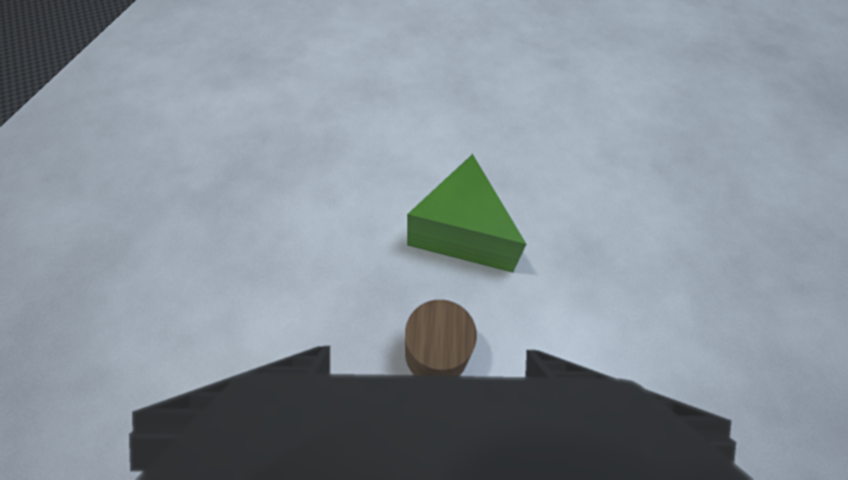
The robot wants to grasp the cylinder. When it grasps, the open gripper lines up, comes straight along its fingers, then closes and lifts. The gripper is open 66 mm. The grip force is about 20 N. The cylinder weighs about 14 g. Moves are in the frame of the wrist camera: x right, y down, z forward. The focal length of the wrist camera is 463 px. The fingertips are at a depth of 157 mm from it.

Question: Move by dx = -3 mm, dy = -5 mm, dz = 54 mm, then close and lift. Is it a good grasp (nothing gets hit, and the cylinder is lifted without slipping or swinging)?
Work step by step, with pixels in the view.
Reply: Open fingertips: (348, 320) and (493, 323)
Their height above the table: 25 mm
Way in: clear.
The fingers overlap it by 11 mm from their tips.
Width at the pads: 31 mm
Once gripped, the pads press on it head-on.
Weight: about 14 g
Center of mass: (438, 343)
The pads can hold that.
Answer: Yes
